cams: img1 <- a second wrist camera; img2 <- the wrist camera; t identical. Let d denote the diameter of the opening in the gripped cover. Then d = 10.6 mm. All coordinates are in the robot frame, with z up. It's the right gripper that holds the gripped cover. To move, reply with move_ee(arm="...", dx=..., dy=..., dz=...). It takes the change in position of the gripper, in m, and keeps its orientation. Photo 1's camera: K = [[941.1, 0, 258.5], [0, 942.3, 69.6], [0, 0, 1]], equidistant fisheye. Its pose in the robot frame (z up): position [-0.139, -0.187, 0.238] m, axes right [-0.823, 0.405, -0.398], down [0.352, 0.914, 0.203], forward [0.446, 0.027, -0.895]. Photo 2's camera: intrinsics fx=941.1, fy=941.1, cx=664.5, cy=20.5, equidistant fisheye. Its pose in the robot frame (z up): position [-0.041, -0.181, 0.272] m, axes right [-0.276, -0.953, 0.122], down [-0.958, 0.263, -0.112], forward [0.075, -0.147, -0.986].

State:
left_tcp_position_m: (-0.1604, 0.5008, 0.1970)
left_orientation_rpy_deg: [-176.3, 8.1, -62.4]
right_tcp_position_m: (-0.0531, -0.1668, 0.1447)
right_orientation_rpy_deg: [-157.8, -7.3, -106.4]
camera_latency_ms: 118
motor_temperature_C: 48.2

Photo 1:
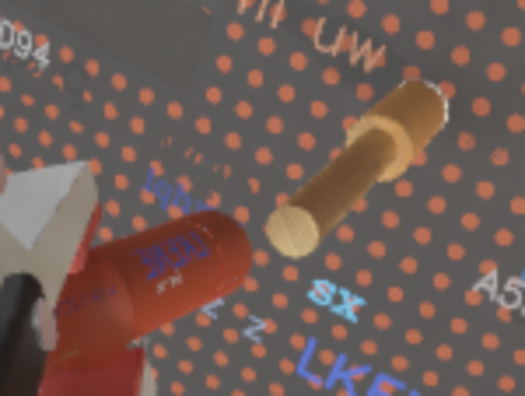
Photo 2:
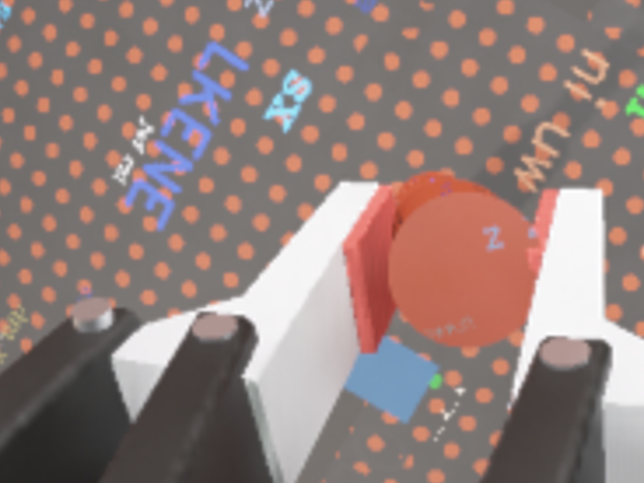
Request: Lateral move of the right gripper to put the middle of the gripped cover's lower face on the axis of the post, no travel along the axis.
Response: move_ee(arm="right", dx=-0.0096, dy=0.0034, dz=0.0000)
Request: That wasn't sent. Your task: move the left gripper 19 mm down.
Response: move_ee(arm="left", dx=0.0000, dy=0.0000, dz=-0.0190)
